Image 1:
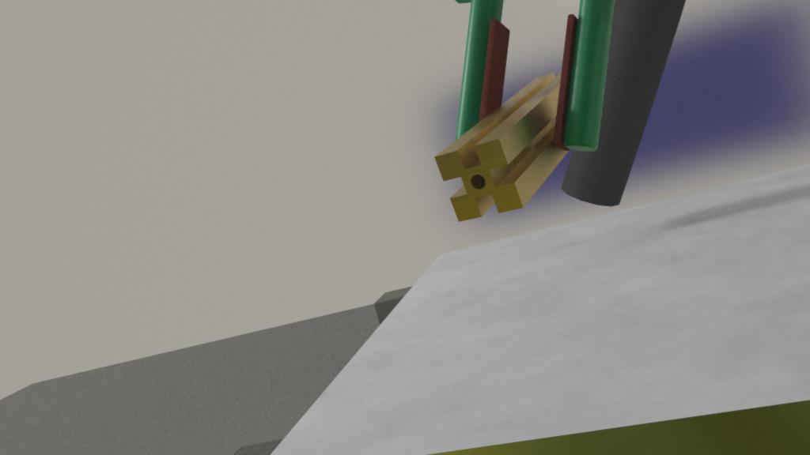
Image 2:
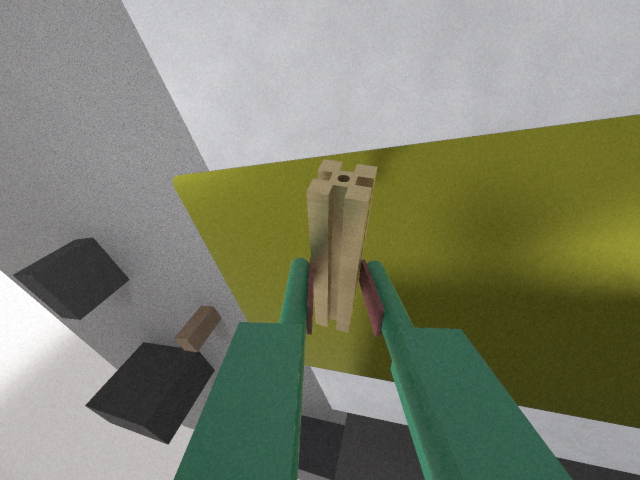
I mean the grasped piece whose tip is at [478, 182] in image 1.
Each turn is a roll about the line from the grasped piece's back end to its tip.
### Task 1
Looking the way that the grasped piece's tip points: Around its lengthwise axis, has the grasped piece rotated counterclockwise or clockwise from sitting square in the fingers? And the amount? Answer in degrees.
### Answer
16.2° clockwise
